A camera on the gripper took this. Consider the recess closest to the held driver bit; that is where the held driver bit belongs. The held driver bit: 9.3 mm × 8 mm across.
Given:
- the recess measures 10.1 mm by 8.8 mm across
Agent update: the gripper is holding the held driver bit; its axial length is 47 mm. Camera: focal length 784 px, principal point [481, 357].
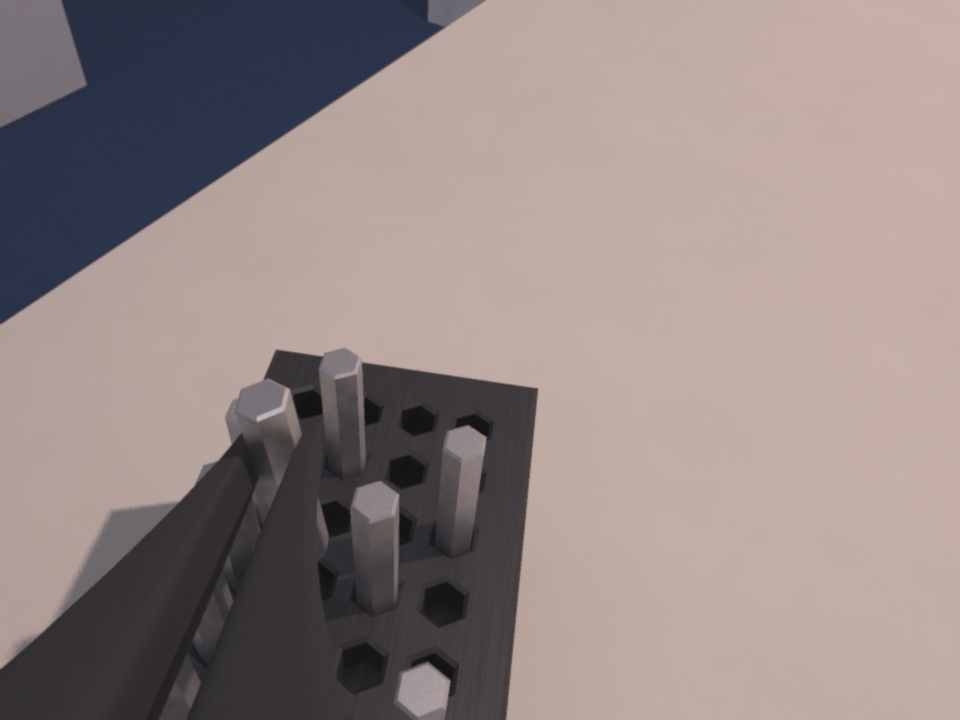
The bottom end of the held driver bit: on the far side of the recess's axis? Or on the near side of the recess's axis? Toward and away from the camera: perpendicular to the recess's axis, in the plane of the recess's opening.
far side
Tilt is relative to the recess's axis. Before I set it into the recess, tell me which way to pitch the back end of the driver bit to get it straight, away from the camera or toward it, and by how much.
Toward the camera by 2°
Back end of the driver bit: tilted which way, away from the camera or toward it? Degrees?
Away from the camera, 2°
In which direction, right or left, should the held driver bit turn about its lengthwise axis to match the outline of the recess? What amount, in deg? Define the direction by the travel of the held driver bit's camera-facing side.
7° left
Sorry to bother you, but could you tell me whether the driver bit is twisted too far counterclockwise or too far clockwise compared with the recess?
Counterclockwise
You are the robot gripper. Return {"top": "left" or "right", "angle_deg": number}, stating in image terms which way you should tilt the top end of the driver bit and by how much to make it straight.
{"top": "right", "angle_deg": 4}
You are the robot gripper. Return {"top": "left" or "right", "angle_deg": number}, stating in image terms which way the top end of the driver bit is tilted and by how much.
{"top": "left", "angle_deg": 4}
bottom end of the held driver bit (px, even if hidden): [307, 548]
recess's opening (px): [311, 580]
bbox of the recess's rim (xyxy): [289, 560, 333, 601]
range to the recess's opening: 18.0 cm
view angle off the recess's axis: 28°
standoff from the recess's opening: 12.7 mm
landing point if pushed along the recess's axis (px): [312, 577]
